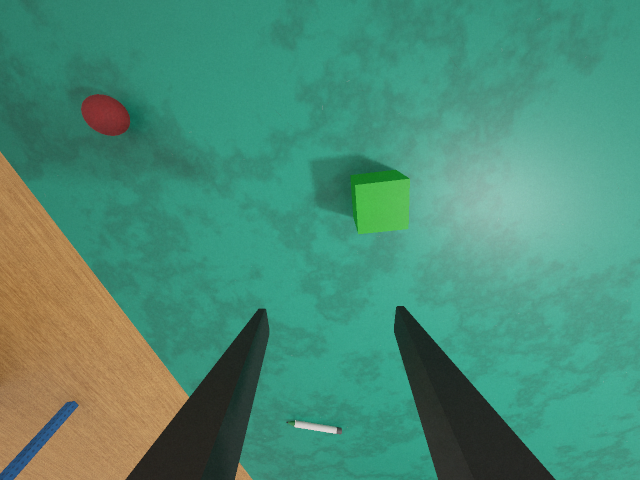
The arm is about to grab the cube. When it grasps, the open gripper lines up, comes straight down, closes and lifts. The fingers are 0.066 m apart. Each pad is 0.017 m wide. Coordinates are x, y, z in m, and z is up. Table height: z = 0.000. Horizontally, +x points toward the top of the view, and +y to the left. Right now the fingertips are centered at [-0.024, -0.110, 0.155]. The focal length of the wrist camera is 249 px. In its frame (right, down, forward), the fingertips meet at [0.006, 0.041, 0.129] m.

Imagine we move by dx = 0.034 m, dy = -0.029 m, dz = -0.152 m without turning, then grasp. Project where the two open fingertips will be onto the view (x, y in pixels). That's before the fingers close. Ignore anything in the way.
[325, 188] and [390, 185]

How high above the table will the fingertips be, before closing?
0.003 m

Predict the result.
A finger hits the cube on the way in.

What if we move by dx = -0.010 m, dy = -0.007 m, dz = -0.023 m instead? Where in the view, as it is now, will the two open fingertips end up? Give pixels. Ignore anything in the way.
[288, 306] and [394, 304]

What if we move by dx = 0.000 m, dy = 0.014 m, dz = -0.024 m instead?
[254, 291] and [362, 289]
